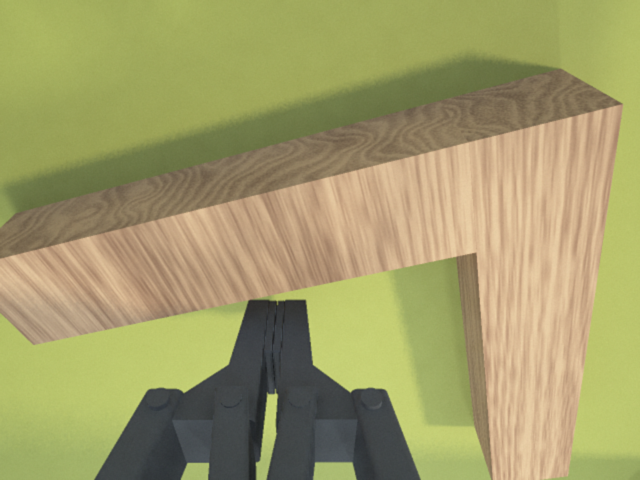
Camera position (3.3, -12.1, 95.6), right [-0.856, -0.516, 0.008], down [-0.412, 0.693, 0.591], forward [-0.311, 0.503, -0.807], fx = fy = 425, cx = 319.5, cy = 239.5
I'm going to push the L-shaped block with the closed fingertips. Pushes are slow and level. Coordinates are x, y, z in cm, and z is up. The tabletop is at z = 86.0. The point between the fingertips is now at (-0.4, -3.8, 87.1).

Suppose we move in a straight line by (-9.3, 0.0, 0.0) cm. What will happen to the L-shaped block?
It slides, and turns counterclockwise by about 10° (seen from above).

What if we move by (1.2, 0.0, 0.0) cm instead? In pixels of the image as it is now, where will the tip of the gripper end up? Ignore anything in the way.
(241, 306)

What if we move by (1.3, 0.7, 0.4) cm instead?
(225, 331)

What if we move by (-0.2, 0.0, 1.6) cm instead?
(282, 369)

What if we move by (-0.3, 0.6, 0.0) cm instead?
(277, 336)
